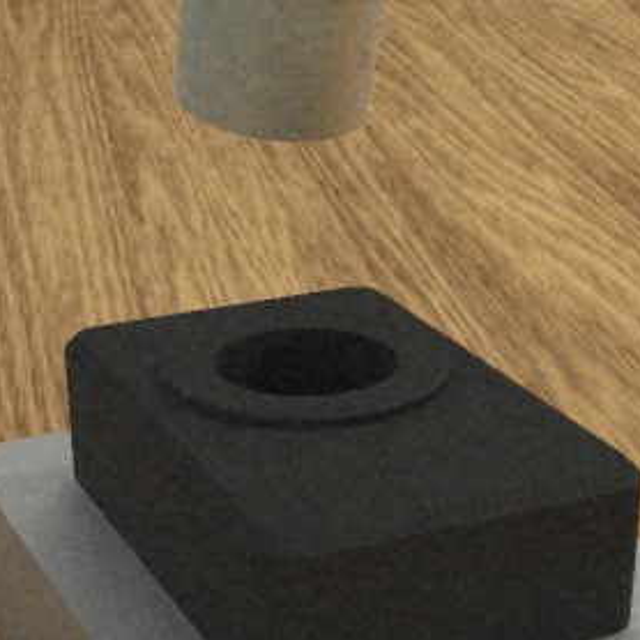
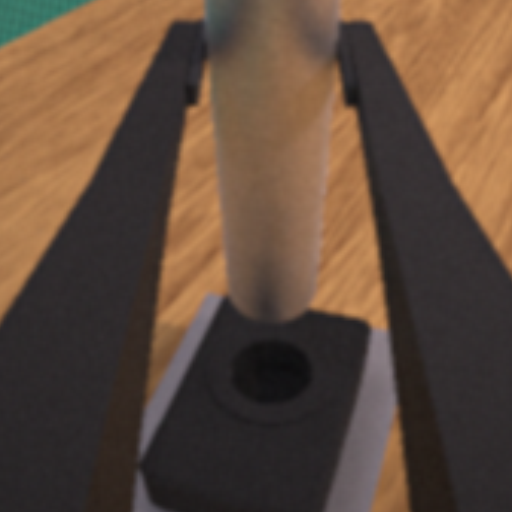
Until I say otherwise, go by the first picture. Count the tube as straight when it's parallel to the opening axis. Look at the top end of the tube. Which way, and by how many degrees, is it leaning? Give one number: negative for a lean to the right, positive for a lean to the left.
-7°
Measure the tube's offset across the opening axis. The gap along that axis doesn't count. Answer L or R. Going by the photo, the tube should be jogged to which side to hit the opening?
R
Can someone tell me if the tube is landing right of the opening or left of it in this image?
It's landing left of it.
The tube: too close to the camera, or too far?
Too far
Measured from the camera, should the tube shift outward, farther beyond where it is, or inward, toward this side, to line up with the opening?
Inward
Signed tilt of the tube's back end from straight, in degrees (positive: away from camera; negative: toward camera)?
-9°
